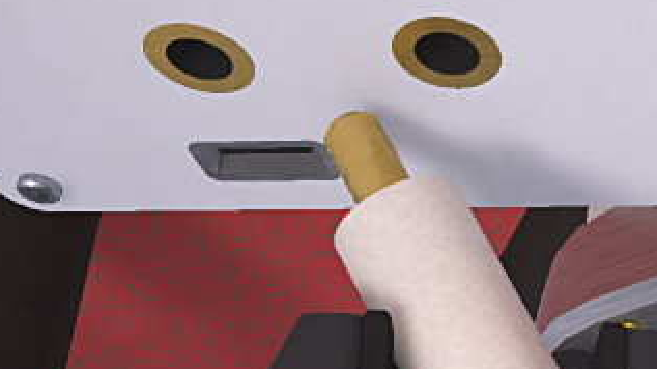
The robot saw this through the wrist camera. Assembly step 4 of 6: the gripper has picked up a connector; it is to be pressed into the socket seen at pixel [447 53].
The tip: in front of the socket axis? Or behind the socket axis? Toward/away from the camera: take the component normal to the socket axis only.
Behind

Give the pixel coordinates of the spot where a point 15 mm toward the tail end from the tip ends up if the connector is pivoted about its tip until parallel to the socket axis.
(325, 265)

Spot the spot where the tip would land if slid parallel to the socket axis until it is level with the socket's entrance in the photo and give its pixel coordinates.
(350, 106)

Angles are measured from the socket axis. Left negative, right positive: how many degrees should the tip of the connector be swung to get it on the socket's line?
31°

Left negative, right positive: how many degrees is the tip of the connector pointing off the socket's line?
-31°

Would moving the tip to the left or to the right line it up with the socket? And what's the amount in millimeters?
7.8 mm right

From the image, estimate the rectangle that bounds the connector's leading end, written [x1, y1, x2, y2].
[328, 111, 366, 138]

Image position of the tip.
(347, 125)

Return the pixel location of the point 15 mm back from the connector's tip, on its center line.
(417, 254)

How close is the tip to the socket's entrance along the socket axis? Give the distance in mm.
2.2 mm

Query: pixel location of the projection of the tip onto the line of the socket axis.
(444, 73)
